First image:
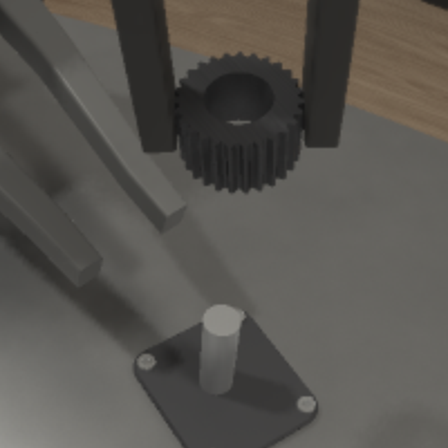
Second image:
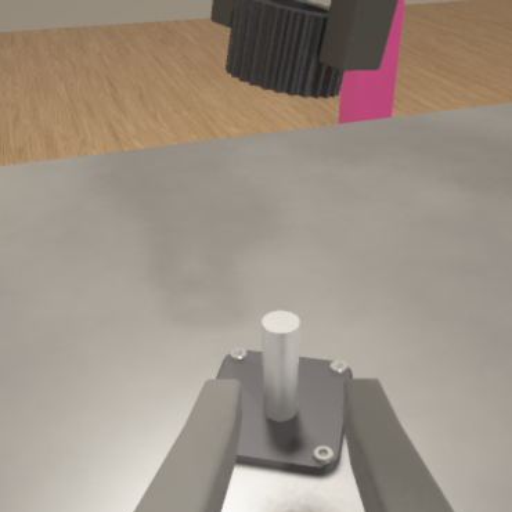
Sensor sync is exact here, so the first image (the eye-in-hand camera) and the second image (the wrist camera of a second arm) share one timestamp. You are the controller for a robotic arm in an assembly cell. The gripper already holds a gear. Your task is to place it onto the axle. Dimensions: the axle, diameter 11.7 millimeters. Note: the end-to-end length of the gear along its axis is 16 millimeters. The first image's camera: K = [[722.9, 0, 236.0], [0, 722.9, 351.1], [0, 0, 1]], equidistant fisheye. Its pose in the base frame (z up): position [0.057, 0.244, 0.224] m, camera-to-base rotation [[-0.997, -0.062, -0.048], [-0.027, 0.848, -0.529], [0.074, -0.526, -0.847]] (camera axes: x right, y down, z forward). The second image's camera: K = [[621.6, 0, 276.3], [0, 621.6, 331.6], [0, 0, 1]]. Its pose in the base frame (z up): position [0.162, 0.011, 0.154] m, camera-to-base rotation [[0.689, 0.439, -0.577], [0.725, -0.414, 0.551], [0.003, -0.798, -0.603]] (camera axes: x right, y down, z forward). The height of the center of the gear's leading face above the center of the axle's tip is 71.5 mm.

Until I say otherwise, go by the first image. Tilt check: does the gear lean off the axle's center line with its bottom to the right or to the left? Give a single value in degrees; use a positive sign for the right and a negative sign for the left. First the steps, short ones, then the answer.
Bottom at (240, 144)
10 mm back along its center line: (239, 116)
If it were straight, that would be at (243, 111)
The difference has a component of 3.8 px to the left
At about 4.59 px/mm, that's 3.8 / 4.59 = 0.8 mm
Its rear end leans asin(0.8 / 10) = 5° that way, so its bottom points to the right
Answer: 5

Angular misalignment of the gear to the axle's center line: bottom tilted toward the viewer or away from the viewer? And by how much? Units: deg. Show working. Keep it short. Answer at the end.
Bottom at (240, 144)
10 mm back along its center line: (239, 116)
If it were straight, that would be at (243, 111)
The difference has a component of 5.1 px toward the viewer
At about 2.85 px/mm, that's 5.1 / 2.85 = 1.8 mm
Its rear end leans asin(1.8 / 10) = 10° that way, so its bottom points away from the viewer
Answer: 10 degrees away

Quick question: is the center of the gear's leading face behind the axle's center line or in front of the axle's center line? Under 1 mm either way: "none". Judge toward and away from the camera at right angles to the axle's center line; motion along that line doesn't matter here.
none
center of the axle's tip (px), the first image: (222, 320)
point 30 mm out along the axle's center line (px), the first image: (228, 258)
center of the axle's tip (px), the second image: (280, 321)
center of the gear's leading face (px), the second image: (282, 80)
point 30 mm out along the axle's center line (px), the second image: (281, 235)
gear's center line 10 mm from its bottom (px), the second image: (291, 35)
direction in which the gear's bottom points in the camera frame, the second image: [-0.19, 0.81, 0.55]
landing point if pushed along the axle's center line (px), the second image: (280, 321)
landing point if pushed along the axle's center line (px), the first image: (222, 320)
